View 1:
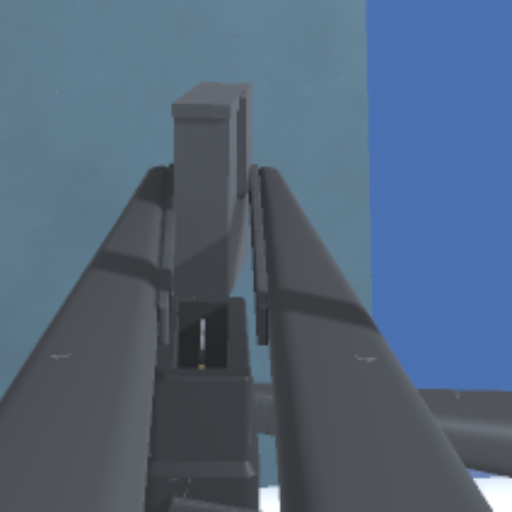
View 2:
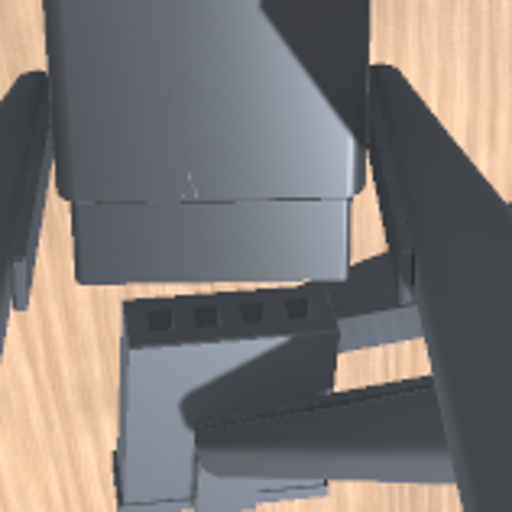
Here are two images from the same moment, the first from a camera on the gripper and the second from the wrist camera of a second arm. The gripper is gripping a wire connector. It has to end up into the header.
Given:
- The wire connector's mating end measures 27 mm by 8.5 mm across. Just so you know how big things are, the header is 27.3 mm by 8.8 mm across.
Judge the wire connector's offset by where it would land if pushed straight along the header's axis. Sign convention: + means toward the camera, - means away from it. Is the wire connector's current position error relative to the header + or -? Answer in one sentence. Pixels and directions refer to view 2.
The error is +.
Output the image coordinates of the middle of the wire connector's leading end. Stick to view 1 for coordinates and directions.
(213, 274)
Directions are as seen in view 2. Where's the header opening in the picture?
(211, 241)
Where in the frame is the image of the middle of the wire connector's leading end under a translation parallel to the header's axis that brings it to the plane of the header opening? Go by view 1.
(212, 338)
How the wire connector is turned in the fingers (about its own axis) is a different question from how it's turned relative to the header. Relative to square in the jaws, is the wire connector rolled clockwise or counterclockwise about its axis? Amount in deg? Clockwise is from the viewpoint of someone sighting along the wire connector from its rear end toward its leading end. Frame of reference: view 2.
8° clockwise
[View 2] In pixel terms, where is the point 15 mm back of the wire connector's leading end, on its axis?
(224, 399)
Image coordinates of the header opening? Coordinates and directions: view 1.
(202, 333)
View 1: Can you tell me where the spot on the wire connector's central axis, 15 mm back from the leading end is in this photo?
(214, 182)
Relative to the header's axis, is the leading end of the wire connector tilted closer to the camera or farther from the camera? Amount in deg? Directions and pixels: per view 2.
0°
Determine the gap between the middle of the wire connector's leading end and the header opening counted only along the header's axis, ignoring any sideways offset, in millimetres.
10.5
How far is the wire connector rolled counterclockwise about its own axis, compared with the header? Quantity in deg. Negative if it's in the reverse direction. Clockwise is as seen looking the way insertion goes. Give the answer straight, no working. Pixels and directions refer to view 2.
-8
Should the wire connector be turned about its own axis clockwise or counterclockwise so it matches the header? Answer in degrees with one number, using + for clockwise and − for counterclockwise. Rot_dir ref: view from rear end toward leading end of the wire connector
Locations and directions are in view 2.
-8
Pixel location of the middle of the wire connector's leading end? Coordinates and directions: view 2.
(230, 314)
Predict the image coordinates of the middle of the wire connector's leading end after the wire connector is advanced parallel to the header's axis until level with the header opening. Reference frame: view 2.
(229, 250)
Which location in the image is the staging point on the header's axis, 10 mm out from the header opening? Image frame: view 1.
(202, 273)
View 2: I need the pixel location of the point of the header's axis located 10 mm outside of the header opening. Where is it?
(213, 301)
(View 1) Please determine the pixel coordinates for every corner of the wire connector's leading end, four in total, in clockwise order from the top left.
(200, 252), (249, 254), (227, 301), (172, 298)
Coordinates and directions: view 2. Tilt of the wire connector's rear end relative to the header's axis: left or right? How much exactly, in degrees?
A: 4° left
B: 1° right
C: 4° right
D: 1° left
A
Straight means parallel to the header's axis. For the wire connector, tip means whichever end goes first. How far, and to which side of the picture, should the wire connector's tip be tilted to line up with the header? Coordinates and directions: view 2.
4° to the left
